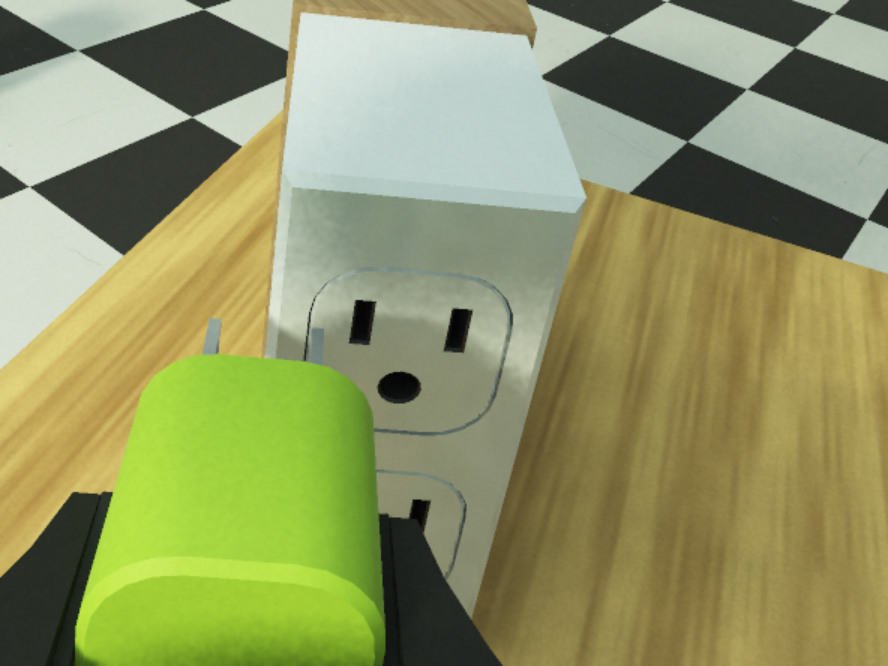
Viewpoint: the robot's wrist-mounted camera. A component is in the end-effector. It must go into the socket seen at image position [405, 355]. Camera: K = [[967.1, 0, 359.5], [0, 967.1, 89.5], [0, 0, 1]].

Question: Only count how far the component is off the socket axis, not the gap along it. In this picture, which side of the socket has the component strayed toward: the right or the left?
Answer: It has strayed toward the left.
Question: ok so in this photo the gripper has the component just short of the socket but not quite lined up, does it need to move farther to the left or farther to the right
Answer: farther to the right
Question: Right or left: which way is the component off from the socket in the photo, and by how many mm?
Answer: Left, 18.7 mm
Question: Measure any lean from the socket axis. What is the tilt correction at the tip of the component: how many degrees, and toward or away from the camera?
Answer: 7° toward the camera
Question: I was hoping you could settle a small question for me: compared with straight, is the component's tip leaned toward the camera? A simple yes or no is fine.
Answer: No
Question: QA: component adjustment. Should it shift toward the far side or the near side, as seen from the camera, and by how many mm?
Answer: Far side, 1.7 mm
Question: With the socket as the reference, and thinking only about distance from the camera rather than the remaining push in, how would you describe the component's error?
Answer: Closer to the camera than the target
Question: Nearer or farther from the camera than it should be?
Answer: nearer
